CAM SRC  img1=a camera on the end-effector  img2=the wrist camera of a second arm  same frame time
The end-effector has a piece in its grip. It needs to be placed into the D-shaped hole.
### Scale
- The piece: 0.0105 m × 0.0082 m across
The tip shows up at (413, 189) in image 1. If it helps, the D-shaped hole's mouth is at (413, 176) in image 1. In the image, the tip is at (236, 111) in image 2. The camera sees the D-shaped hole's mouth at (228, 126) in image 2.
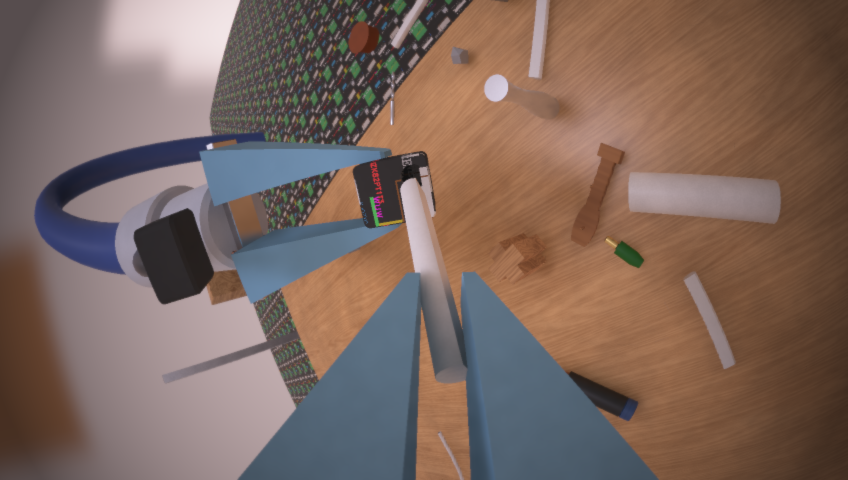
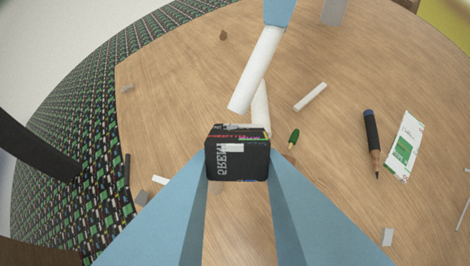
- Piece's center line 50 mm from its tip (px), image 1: (436, 286)
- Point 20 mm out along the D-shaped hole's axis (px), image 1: (410, 184)
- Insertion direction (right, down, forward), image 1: [0.02, -0.33, 0.94]
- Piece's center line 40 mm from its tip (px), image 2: (267, 44)
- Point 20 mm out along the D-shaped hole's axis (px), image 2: (228, 89)
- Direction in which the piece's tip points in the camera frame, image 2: [-0.41, 0.89, 0.19]
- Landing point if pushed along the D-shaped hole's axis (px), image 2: (236, 126)
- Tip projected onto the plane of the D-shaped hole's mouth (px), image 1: (414, 185)

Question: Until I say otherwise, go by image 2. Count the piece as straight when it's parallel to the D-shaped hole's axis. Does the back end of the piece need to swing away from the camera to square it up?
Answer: No

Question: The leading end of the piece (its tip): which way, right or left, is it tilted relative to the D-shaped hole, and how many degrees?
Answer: Left, 24.4°

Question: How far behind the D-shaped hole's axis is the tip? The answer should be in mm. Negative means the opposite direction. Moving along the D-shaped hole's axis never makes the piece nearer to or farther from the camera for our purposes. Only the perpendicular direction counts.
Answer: -0.3

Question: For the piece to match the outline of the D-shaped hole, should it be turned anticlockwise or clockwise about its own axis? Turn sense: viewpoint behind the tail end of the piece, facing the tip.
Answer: Clockwise

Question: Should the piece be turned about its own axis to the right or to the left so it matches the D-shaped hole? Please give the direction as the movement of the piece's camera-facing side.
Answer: Left
